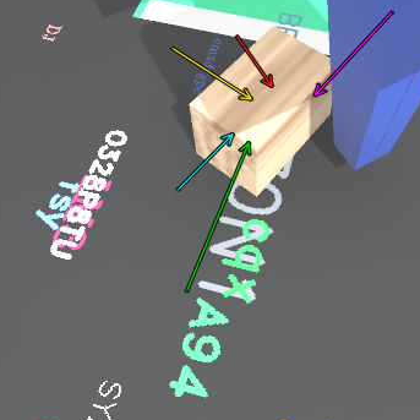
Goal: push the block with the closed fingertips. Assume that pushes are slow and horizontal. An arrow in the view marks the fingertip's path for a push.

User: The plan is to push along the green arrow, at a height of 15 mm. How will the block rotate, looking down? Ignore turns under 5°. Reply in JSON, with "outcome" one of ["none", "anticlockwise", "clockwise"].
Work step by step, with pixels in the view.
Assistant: The push goes from (186, 291) to (248, 143).
In the view, it goes mostly up.
The center of mass is at (265, 109). Projected to the push's height, it's at (265, 104).
The push's line passes through the center of mass.
Pushing up, through the center of mass, slides it with almost no turn.
Answer: {"outcome": "none"}
